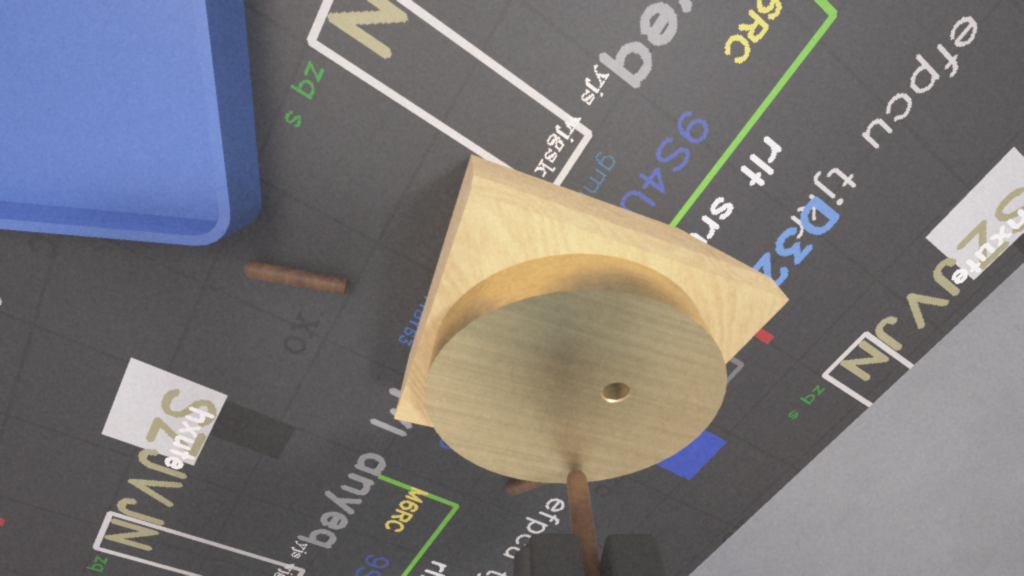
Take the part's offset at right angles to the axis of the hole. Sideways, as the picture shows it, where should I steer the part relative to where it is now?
Further right
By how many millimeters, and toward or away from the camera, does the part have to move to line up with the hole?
27.7 mm toward the camera.
